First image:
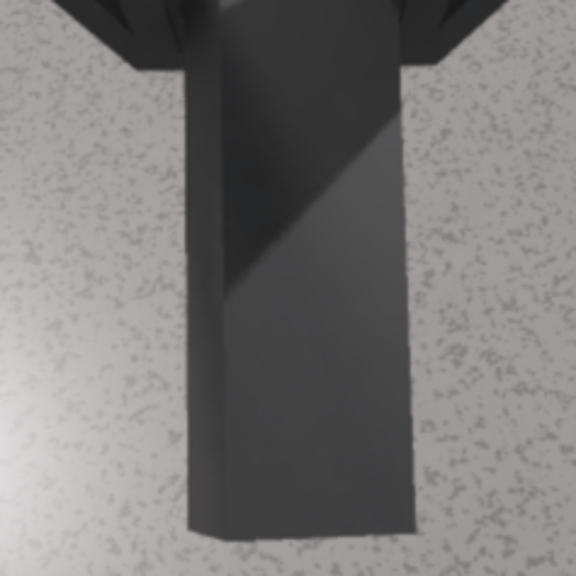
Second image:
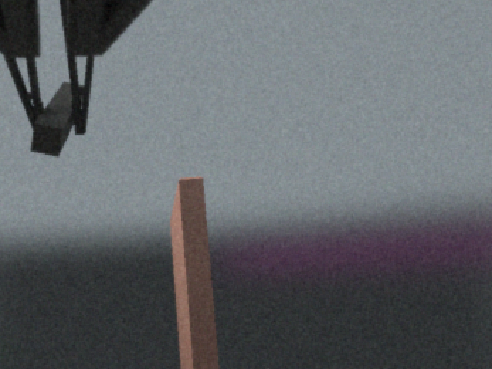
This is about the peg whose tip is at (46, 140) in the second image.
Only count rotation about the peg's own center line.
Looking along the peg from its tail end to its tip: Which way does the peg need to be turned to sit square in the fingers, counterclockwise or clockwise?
Clockwise
